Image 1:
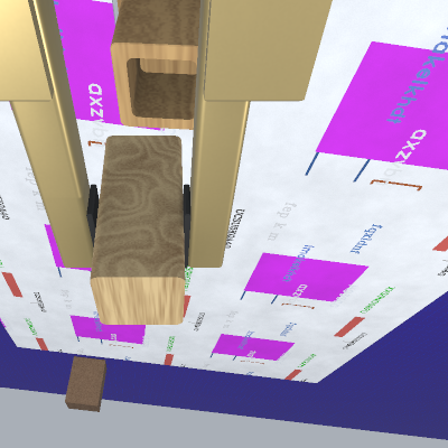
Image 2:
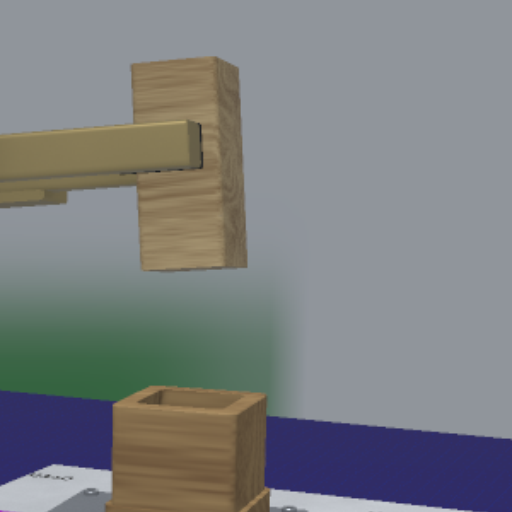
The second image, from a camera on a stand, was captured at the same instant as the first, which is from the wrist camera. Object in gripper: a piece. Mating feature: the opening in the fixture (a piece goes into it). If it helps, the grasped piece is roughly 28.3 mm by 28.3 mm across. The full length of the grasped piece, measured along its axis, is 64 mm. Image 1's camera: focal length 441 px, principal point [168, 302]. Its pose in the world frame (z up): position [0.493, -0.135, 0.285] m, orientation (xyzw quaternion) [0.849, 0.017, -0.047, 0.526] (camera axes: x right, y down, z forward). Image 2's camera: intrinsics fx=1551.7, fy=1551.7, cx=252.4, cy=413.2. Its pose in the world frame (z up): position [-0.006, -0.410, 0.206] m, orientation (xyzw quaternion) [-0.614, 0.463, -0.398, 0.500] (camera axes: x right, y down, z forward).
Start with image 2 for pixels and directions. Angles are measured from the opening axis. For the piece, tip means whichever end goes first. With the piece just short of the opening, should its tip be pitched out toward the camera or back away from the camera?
Back away from the camera

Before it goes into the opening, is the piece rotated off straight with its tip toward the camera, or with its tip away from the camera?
It's rotated with its tip toward the camera.

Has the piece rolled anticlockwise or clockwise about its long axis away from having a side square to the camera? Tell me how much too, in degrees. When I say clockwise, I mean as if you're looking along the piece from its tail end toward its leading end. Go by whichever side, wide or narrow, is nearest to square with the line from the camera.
clockwise, 18°

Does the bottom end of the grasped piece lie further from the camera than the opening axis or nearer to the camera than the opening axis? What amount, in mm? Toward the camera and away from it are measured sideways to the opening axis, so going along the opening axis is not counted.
nearer, 2.7 mm

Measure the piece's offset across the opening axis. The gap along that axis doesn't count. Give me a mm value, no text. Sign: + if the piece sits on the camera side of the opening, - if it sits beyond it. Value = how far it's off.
2.7

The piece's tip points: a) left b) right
b

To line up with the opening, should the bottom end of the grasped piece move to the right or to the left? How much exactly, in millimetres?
left, 0.3 mm
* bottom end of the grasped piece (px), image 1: [145, 166]
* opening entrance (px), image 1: [162, 90]
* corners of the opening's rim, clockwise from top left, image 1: [125, 57], [197, 60], [195, 120], [132, 116]
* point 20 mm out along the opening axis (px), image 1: [157, 123]
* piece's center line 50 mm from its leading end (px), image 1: [141, 267]
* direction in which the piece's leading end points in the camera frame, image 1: [0.00, -0.85, 0.53]
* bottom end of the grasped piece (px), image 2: [195, 269]
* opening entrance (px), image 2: [191, 398]
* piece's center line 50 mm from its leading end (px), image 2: [187, 111]
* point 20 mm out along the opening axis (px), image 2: [192, 338]
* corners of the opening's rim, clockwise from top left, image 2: [134, 403], [162, 388], [246, 394], [222, 409]
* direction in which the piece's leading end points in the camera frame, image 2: [0.05, 1.00, 0.06]
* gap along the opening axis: 42.6 mm
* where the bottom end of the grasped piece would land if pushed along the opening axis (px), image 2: [192, 400]
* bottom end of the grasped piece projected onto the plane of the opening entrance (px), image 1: [156, 92]
